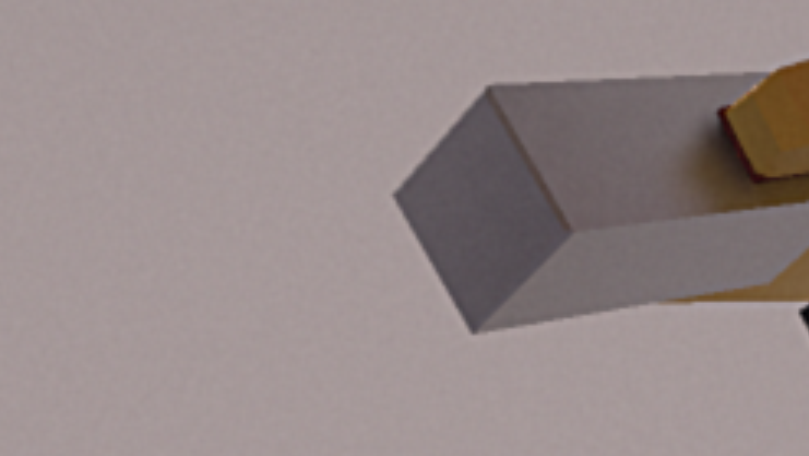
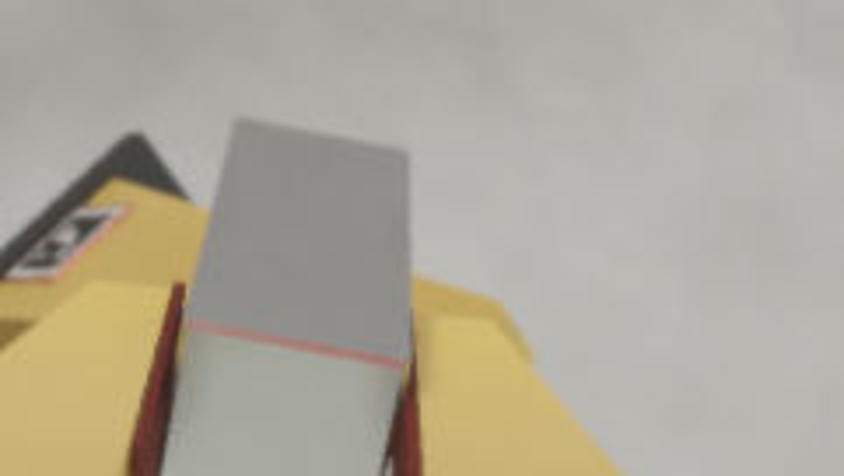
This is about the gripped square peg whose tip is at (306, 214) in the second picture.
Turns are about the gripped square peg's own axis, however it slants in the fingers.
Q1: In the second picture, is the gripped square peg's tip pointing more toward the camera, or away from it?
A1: Away

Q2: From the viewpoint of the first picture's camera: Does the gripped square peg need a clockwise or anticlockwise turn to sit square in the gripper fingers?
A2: Clockwise

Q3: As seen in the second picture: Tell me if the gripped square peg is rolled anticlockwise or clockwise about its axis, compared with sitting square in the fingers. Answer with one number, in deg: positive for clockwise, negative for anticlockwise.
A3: 5

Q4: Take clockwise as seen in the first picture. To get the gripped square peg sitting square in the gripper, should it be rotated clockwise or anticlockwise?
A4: Clockwise
